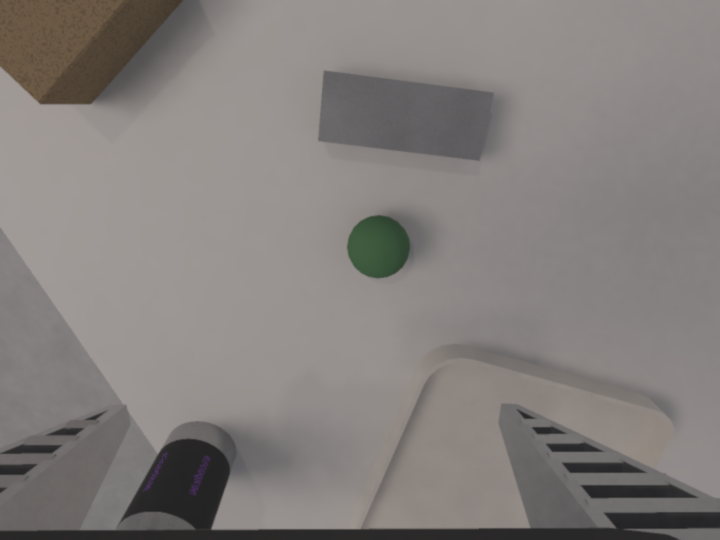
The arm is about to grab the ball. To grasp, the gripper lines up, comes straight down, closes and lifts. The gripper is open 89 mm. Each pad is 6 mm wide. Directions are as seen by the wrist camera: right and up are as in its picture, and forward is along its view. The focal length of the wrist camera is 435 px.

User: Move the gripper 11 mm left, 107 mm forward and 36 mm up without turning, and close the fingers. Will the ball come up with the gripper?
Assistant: No.

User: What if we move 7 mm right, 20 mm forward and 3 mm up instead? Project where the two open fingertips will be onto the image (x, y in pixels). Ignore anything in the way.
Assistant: (190, 381) and (500, 381)

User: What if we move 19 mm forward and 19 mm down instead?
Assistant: (164, 459) and (478, 457)

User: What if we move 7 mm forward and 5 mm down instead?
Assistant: (142, 427) and (491, 426)

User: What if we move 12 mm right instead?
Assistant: (177, 414) and (548, 413)

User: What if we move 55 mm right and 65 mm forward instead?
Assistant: (359, 358) and (587, 358)
